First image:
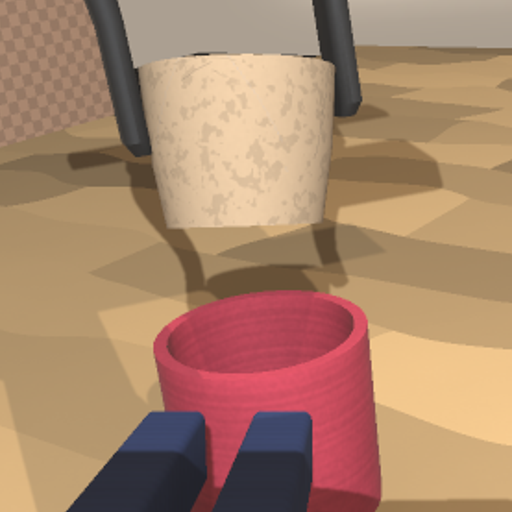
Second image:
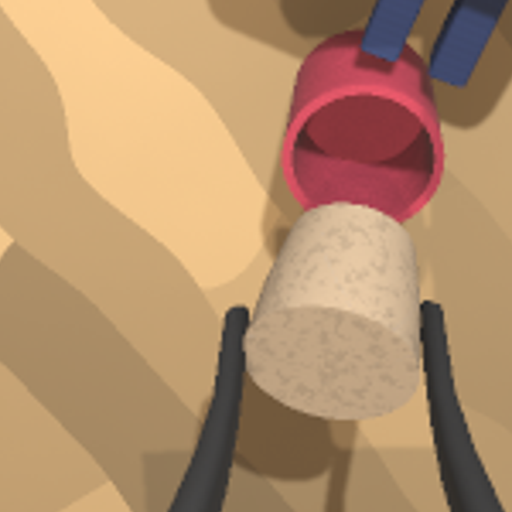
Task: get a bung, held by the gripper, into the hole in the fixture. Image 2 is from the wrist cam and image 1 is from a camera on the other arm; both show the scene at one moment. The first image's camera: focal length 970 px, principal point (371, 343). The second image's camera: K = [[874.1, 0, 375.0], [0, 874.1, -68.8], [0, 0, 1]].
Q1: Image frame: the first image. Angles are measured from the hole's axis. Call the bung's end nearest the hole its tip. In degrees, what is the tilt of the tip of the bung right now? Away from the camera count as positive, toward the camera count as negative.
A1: -17°
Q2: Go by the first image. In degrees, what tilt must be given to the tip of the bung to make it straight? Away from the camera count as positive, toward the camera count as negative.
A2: +17°
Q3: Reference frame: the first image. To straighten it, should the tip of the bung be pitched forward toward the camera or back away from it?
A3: The tip should be pitched back away from the camera.
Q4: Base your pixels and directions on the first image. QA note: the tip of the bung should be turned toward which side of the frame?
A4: Right
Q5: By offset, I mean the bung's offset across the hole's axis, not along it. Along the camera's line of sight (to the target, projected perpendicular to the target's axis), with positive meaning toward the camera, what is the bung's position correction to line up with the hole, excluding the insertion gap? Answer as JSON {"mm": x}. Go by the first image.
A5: {"mm": 10.9}
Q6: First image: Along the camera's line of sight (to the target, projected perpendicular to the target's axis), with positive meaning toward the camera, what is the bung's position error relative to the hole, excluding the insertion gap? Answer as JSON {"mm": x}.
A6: {"mm": -10.9}
